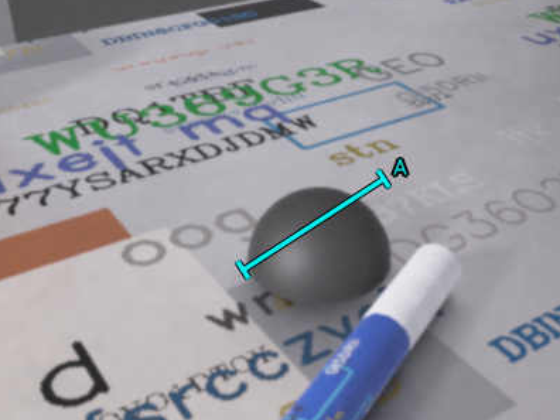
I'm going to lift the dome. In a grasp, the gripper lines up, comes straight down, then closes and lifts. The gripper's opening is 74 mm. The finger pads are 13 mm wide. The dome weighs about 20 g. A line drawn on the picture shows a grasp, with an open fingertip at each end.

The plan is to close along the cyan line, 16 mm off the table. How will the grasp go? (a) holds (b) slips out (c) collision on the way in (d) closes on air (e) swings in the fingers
b
